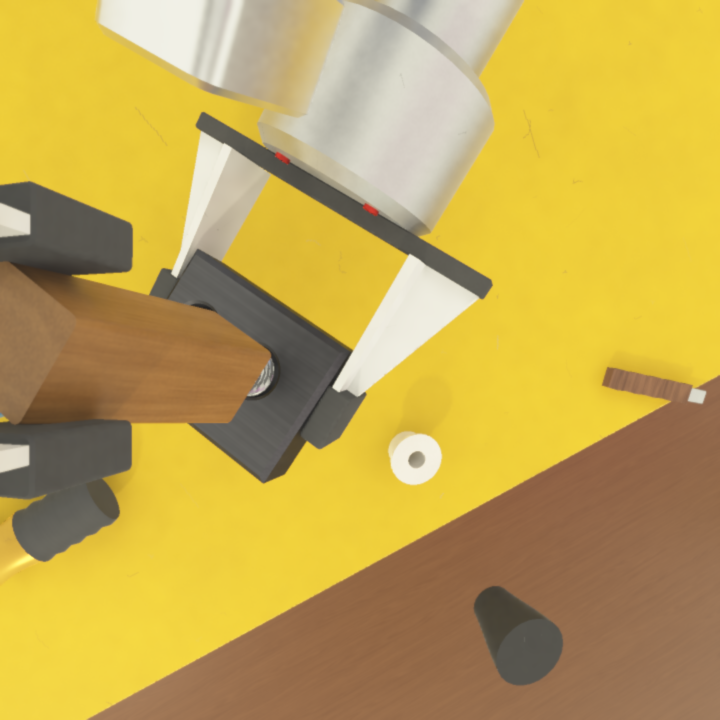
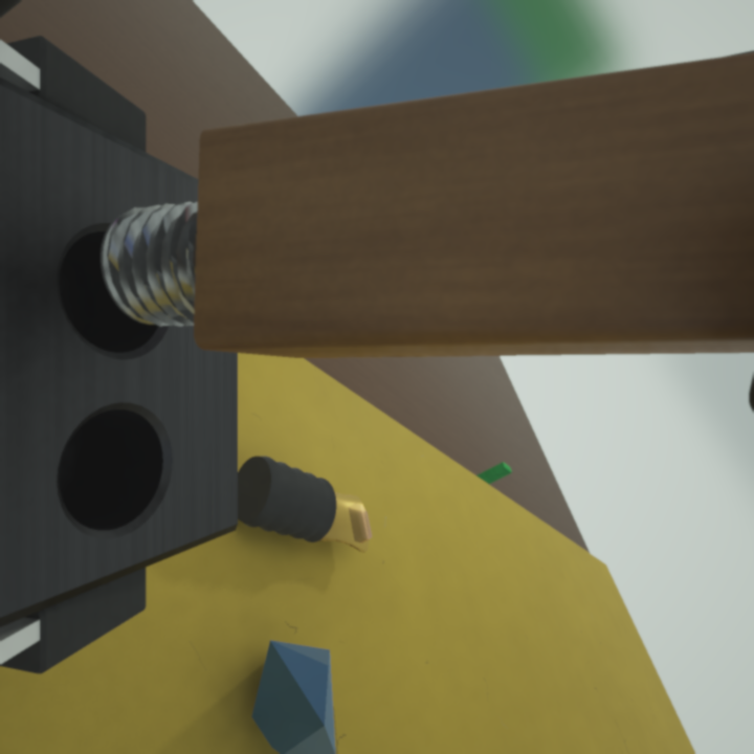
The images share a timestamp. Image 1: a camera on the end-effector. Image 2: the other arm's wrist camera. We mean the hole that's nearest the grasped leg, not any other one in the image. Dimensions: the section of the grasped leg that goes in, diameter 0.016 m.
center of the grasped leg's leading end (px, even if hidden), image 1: (252, 370)
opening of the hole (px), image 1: (252, 370)
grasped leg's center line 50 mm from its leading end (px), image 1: (141, 356)
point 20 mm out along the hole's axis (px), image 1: (222, 366)
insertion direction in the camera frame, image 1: [0.24, 0.06, 0.97]
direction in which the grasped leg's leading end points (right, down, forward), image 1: [0.28, 0.07, 0.96]
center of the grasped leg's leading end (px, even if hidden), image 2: (146, 268)
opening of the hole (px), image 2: (121, 292)
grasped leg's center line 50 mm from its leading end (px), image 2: (522, 244)
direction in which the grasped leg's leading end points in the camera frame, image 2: [-0.92, -0.04, 0.39]
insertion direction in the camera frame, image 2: [-0.91, 0.00, 0.41]
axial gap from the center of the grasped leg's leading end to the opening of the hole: 6.5 mm
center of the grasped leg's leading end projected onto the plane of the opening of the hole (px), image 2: (113, 272)
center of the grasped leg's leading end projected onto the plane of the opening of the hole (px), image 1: (260, 371)

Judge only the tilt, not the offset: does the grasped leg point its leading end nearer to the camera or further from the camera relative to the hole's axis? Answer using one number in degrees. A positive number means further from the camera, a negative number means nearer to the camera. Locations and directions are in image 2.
-1

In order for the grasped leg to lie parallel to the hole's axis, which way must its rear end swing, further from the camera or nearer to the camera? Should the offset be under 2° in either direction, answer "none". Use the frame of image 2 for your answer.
none

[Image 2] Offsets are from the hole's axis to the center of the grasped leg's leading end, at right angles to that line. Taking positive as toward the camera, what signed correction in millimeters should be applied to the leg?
-0.6 mm

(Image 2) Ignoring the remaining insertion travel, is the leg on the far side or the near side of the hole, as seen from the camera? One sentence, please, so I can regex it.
It is on the near side.

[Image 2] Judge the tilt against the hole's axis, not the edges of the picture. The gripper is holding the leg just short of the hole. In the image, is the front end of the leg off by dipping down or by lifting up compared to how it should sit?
up

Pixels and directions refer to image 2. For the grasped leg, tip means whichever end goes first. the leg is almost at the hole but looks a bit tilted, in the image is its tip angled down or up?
its tip is angled up.

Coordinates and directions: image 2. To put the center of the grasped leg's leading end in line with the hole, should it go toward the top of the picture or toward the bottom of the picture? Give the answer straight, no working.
down

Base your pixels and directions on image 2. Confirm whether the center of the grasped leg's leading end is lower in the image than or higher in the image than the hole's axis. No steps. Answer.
higher
